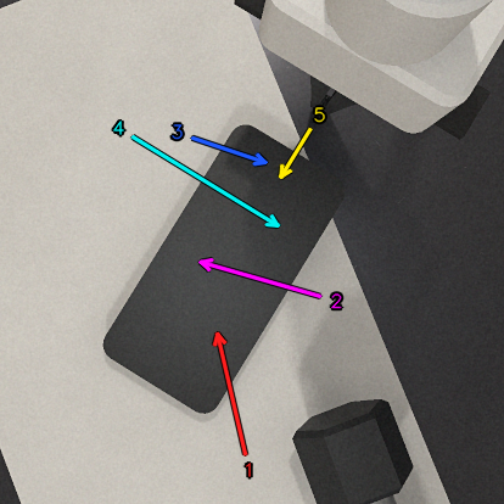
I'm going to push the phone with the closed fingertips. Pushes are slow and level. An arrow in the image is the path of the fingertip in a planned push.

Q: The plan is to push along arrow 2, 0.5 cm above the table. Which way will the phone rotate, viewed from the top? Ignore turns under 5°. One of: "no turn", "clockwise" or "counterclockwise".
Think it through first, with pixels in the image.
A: The push goes from (319, 296) to (201, 262).
In the image, it goes mostly left.
The center of mass is at (224, 267).
The push's line passes through the center of mass.
Pushing left, through the center of mass, slides it with almost no turn.
Answer: no turn
